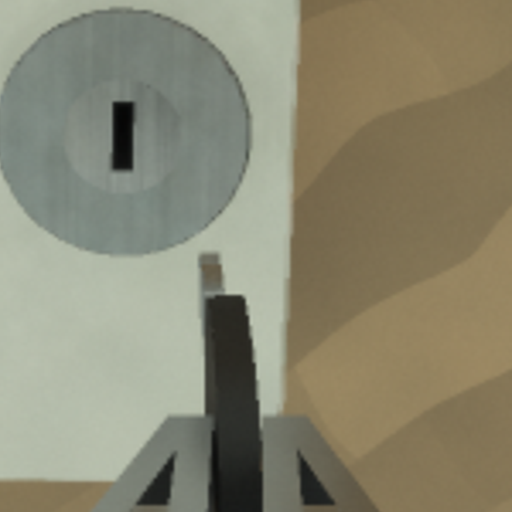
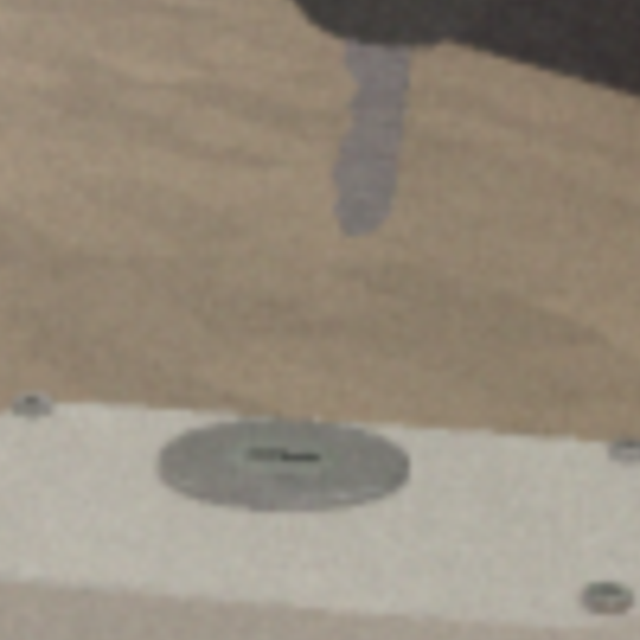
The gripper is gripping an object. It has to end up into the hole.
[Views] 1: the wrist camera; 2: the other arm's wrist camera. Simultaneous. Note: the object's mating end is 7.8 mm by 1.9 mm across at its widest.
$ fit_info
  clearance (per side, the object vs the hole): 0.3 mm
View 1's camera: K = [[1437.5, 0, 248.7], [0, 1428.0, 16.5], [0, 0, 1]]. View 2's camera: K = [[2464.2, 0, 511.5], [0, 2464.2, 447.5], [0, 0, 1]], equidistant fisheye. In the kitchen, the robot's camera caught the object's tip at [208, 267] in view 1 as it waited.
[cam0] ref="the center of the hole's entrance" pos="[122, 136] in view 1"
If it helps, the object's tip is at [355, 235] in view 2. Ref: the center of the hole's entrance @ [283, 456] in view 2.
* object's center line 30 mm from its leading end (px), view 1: [226, 432]
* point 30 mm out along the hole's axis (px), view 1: [100, 225]
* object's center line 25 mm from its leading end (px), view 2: [381, 24]
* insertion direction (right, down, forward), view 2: [-0.05, 0.95, 0.31]
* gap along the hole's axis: 24.3 mm
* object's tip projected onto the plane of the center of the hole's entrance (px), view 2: [349, 433]
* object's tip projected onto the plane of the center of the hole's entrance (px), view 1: [211, 190]
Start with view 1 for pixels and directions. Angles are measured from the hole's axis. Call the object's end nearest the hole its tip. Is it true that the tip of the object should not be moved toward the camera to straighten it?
Yes
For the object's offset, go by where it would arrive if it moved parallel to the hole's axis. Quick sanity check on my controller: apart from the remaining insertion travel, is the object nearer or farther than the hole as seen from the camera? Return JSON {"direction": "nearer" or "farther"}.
{"direction": "farther"}
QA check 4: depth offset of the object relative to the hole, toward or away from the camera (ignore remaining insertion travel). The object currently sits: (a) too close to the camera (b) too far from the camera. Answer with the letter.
b
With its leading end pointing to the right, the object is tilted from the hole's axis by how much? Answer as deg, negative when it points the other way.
-4
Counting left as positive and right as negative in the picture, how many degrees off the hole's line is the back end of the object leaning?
-4°
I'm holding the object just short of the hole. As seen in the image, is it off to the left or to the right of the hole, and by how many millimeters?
To the right, 11.0 mm
